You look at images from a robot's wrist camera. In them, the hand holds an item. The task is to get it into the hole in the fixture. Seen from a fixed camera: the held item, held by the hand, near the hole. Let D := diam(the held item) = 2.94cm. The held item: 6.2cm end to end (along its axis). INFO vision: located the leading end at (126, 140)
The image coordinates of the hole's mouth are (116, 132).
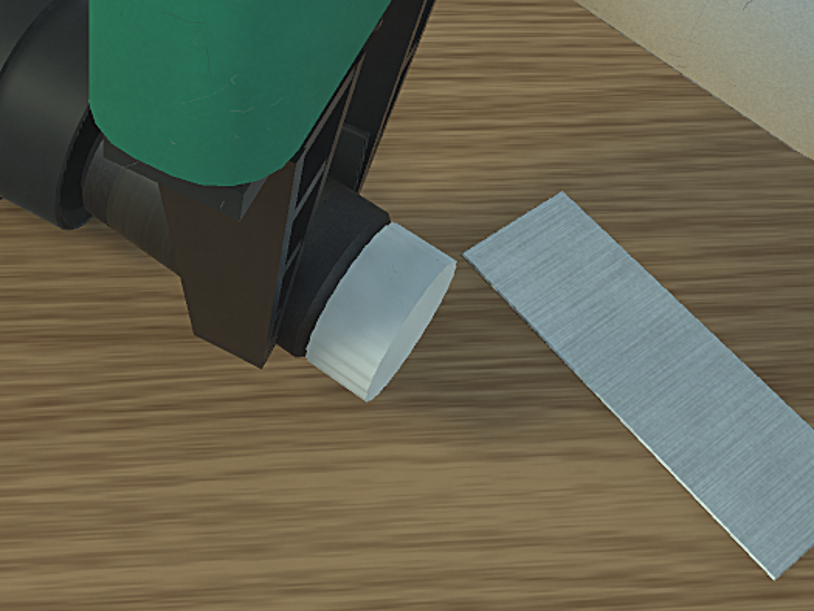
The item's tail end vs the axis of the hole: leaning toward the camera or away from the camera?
toward
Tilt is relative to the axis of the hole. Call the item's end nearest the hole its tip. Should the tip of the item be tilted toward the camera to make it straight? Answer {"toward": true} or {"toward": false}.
{"toward": true}
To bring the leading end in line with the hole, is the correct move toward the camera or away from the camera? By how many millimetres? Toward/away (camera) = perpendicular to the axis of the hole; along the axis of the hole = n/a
away, 6 mm
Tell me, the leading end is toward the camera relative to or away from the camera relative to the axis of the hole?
toward
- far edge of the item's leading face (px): (147, 152)
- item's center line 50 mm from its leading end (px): (351, 290)
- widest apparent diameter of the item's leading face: 137 px
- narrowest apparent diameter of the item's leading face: 50 px
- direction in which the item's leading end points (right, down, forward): [-0.79, -0.49, 0.38]
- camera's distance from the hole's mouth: 25.4 cm
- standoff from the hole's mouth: 4 mm
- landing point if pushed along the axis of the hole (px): (105, 130)
